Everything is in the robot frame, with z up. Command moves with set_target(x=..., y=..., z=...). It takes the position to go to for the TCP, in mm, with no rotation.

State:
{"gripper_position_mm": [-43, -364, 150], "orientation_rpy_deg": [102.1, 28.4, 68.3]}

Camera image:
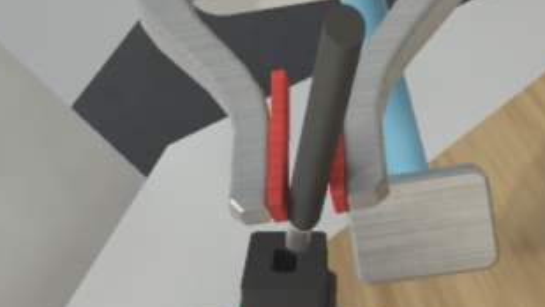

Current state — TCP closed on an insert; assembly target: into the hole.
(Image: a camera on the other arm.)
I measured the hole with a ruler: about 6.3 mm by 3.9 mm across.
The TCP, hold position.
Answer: set_target(x=-43, y=-364, z=150)
